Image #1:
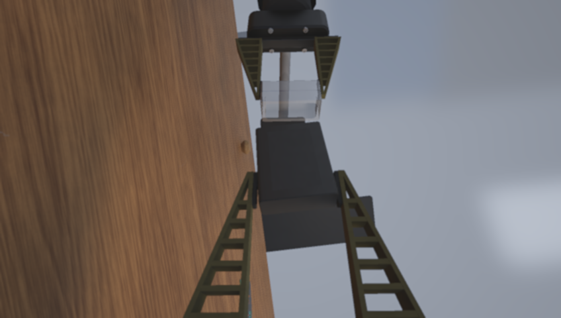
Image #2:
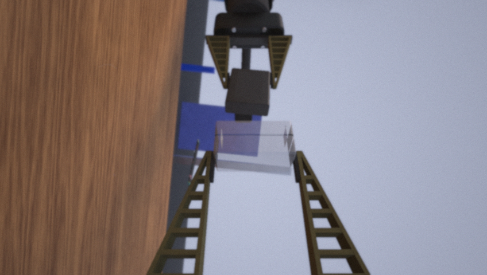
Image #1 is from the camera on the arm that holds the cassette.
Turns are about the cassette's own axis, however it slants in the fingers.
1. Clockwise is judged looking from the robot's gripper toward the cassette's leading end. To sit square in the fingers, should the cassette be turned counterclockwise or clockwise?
Clockwise
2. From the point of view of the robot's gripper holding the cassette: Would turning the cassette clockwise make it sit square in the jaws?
Yes
